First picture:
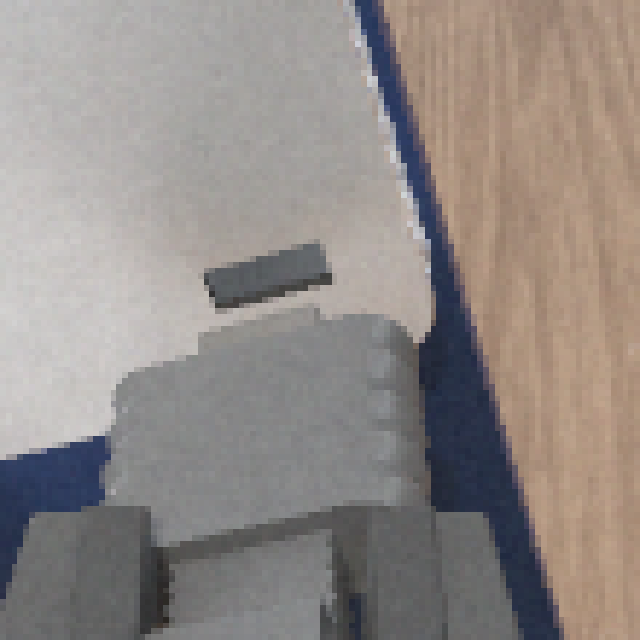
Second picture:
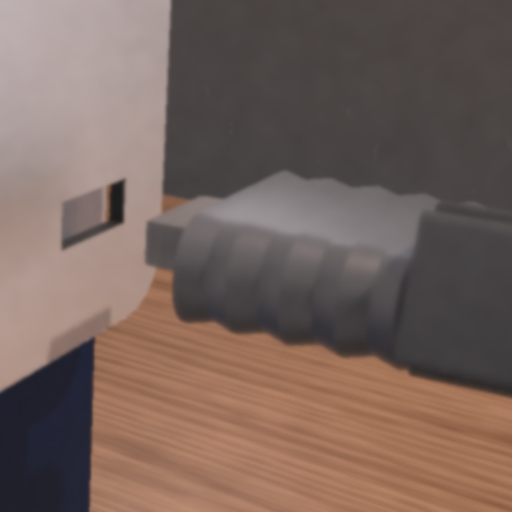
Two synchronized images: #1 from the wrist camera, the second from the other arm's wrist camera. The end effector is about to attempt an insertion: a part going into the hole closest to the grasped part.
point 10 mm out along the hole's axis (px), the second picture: [160, 225]
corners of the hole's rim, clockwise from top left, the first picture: [200, 272], [319, 240], [334, 282], [217, 313]
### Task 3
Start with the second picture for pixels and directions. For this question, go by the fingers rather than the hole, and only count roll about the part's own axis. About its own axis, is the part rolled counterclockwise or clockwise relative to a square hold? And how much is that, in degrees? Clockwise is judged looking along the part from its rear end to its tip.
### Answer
18° counterclockwise
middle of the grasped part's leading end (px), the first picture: [265, 335]
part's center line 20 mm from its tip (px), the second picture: [315, 256]
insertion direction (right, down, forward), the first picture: [0.00, -0.70, 0.72]
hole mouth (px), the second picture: [94, 213]
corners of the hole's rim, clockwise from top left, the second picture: [62, 202], [125, 178], [124, 223], [60, 251]
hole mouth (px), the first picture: [267, 277]
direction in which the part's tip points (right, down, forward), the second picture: [-0.93, -0.16, 0.33]
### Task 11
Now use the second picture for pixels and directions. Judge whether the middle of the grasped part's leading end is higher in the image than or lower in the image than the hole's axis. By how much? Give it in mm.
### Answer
0.1 mm lower
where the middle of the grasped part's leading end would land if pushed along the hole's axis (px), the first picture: [266, 278]
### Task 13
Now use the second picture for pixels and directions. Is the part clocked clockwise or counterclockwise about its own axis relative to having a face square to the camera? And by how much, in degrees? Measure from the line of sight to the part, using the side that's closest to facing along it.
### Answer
19° counterclockwise
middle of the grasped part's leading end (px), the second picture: [172, 228]
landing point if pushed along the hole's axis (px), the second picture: [93, 213]
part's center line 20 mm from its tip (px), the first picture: [262, 445]
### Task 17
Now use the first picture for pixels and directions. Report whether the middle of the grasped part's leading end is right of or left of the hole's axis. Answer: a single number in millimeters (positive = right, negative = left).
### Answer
-0.2
